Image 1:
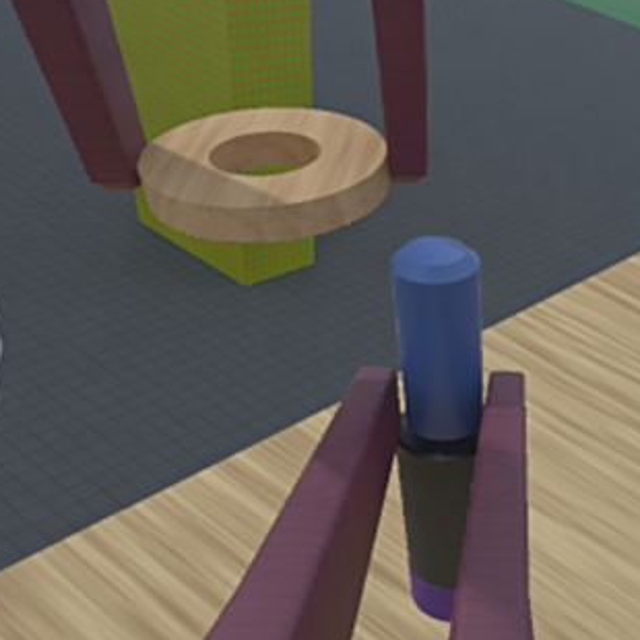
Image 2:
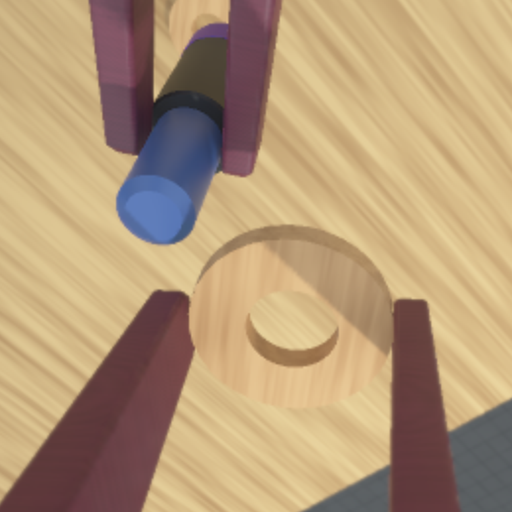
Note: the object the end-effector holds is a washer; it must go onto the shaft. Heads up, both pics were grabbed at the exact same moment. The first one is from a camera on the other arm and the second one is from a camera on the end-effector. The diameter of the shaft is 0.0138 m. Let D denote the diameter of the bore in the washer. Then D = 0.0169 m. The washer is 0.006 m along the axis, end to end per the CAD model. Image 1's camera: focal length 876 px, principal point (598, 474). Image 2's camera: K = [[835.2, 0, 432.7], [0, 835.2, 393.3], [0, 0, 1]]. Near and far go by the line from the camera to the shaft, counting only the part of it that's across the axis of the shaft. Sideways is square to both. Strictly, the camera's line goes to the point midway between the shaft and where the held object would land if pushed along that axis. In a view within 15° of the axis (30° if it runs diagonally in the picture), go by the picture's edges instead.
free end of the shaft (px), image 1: (434, 250)
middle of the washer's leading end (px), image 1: (273, 187)
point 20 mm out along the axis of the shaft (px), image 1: (425, 117)
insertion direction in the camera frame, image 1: [-0.06, 0.75, 0.65]
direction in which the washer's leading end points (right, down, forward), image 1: [-0.05, 0.73, 0.68]
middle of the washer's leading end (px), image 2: (294, 313)
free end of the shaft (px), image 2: (153, 216)
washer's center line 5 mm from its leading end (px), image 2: (292, 328)
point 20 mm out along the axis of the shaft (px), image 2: (124, 278)
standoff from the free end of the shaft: 3.3 mm
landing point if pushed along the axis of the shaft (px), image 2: (296, 303)
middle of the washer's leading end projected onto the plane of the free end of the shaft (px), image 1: (277, 207)
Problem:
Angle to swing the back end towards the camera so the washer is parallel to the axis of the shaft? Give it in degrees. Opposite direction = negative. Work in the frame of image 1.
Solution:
-2.0
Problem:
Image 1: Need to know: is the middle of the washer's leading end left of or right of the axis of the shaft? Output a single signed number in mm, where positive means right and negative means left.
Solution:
-23.2
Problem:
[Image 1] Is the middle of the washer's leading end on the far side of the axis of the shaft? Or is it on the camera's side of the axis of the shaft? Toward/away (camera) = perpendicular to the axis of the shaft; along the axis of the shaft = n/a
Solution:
far side
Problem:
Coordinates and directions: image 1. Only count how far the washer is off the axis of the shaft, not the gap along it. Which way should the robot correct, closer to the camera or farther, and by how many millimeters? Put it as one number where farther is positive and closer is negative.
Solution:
-18.6 mm
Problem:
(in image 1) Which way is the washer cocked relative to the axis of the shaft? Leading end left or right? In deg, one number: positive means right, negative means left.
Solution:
+1.4
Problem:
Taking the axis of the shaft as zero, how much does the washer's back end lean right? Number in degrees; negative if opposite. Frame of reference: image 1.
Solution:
-1.4
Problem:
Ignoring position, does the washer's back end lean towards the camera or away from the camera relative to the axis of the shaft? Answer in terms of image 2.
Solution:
towards
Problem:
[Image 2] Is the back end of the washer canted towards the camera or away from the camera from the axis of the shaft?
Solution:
towards
